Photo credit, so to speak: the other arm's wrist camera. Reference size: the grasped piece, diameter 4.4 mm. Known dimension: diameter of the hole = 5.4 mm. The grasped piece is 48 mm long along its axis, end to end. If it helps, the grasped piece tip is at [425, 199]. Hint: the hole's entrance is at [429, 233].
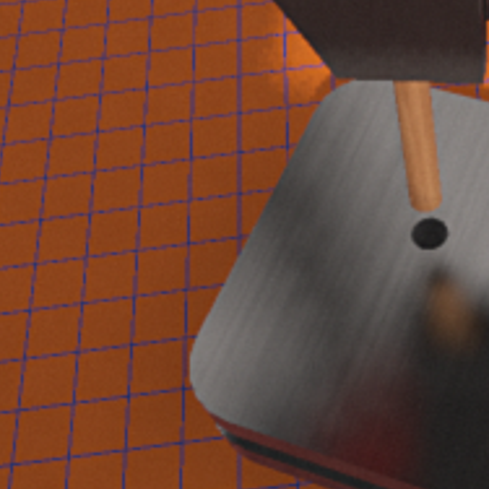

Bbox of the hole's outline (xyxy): [411, 217, 448, 250]
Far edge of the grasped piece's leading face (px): [423, 187]
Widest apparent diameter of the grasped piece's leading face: 33 px
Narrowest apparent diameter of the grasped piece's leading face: 25 px
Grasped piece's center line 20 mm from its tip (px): [413, 95]
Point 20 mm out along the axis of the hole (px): [415, 157]
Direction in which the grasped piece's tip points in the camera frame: [0.06, 0.68, 0.73]
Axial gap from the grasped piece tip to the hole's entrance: 11 mm
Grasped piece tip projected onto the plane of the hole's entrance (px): [433, 239]
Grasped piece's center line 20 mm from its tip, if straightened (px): [409, 114]
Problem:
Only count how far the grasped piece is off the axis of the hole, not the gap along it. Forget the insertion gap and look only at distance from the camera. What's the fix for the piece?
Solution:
Move it away from the camera.
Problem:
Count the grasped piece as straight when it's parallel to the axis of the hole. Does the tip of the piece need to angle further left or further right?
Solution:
Further right
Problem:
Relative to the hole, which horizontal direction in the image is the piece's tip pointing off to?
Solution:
Left
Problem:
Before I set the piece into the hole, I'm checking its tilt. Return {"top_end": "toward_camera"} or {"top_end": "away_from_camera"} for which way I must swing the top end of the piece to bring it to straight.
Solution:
{"top_end": "toward_camera"}
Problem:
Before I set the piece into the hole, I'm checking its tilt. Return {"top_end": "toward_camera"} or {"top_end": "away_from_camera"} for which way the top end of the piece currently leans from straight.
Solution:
{"top_end": "away_from_camera"}
